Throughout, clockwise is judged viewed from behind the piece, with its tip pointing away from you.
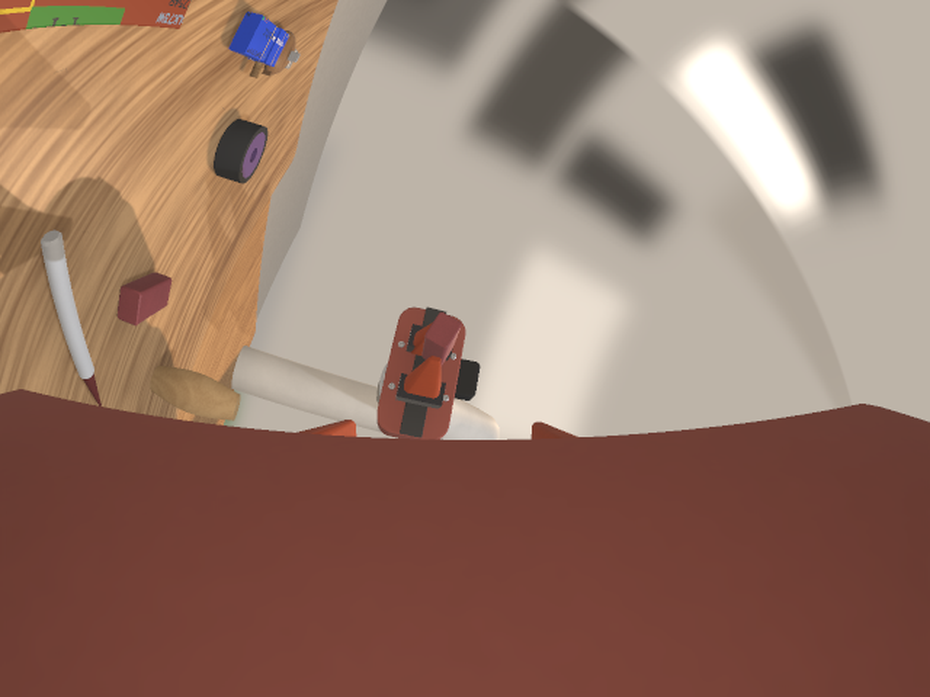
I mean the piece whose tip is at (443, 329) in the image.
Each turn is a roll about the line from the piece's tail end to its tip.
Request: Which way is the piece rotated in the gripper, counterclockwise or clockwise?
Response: counterclockwise

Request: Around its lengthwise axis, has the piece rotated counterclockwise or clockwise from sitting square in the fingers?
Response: counterclockwise
